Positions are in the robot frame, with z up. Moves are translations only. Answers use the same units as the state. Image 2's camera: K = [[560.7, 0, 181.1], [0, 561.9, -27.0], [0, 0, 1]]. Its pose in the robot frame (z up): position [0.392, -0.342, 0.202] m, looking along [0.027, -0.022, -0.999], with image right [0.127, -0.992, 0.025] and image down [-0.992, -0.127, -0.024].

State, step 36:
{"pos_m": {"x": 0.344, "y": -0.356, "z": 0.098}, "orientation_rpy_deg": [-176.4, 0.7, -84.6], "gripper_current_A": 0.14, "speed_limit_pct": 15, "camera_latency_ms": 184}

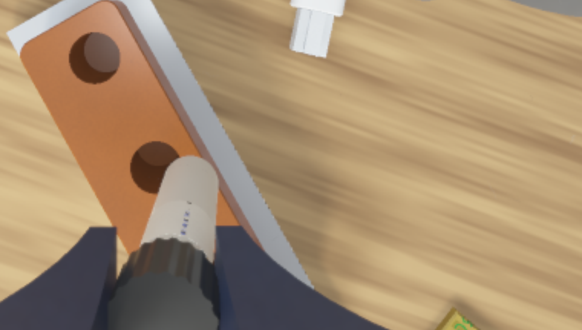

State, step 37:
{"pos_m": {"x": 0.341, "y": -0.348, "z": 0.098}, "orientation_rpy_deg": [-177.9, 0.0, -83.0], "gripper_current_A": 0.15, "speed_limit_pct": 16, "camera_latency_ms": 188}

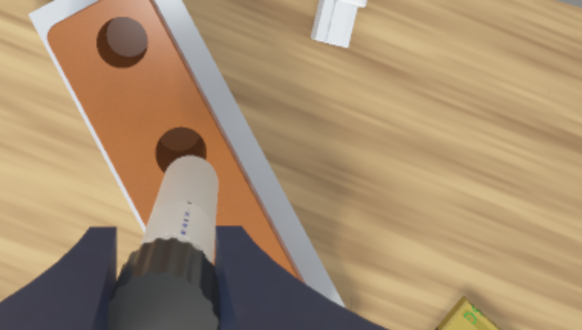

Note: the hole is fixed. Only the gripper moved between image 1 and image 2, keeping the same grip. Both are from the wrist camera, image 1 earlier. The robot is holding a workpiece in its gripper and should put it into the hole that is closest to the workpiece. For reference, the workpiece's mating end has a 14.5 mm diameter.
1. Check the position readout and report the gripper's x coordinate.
0.341 m
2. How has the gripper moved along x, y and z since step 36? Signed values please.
{"x": -0.003, "y": 0.008, "z": 0.000}
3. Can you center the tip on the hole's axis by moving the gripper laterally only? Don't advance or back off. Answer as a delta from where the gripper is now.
{"x": 0.003, "y": 0.003, "z": 0.000}
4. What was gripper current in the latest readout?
0.15 A
